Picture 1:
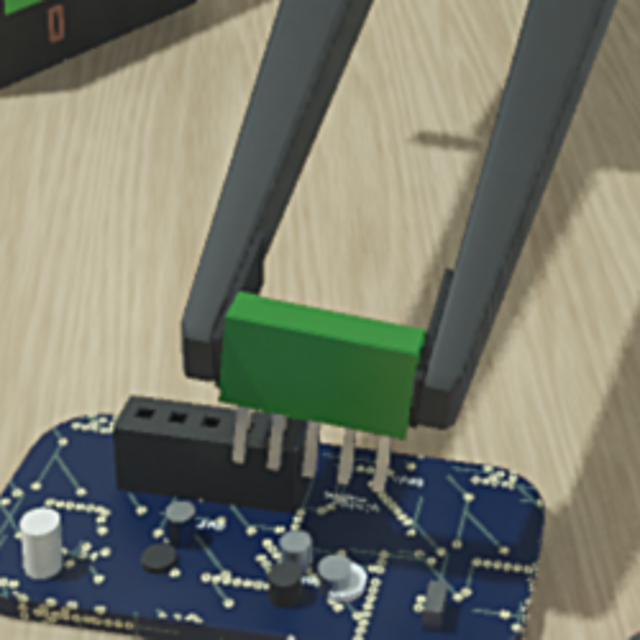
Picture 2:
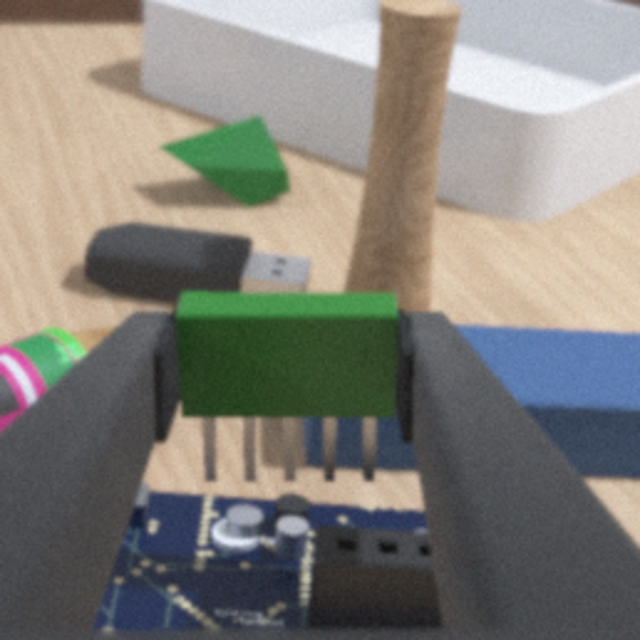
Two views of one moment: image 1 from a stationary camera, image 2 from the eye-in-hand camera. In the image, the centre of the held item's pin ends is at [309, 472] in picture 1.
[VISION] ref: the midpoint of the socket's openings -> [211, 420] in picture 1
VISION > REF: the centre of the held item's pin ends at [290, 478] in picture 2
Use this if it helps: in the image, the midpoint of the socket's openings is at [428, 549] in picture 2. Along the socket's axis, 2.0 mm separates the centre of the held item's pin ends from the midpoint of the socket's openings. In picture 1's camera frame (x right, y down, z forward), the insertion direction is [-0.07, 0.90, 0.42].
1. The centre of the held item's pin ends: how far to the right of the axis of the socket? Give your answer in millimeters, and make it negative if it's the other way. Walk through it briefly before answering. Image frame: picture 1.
Leading end at [309, 472], socket at [211, 420]
Gap along the axis ≈ 2.0 mm
Pushed straight in, it lands at [309, 484]
Its miss has a component of 96.4 px right
Scale that way ≈ 7.01 px/mm
Offset = 96.4 / 7.01 = 13.8 mm
So: 13.8
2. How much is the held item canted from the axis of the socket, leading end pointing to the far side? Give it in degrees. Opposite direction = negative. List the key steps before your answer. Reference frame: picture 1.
If it were straight, the held item would be seen about 49° from end-on
It's seen about 50° from end-on
Its back end leans 50 - 49 = 1° to the far side, so its leading end points to the near side
So: -1
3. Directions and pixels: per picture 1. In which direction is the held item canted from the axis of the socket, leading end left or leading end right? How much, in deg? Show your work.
Leading end at [309, 472]
20 mm back along its center line: [323, 357]
If it were straight, that would be at [309, 358]
The difference has a component of 13.8 px right
At about 7.42 px/mm, that's 13.8 / 7.42 = 1.9 mm
Its back end leans asin(1.9 / 20) = 5° that way, so its leading end points left
So: 5° left
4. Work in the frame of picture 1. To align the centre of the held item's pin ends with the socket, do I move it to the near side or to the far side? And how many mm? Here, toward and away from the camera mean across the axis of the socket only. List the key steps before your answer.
Picture 1: leading end at [309, 472], socket at [211, 420]
Picture 2: leading end at [290, 478], socket at [428, 549]
Let g be the gap along the axis, d the offset away from picture 1's camera, and s the offset to the right in picture 1
s ≈ 13.8 mm
In picture 1 it looks -8.3 mm out along the axis: 0.77 g + 0.63 d - 0.02 s = -8.3
In picture 2 it looks 6.1 mm out along the axis: 0.81 g - 0.52 d - 0.25 s = 6.1
Solving: g = 2.0 mm, d = -15.2 mm
So: 15.2 mm to the far side
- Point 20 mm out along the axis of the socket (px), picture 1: [208, 310]
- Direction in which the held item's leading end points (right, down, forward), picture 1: [-0.16, 0.90, 0.39]
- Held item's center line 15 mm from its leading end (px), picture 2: [288, 379]
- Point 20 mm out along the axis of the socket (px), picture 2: [448, 410]
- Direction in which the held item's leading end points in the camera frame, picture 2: [-0.01, 0.90, 0.44]
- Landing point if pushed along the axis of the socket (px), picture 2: [288, 492]
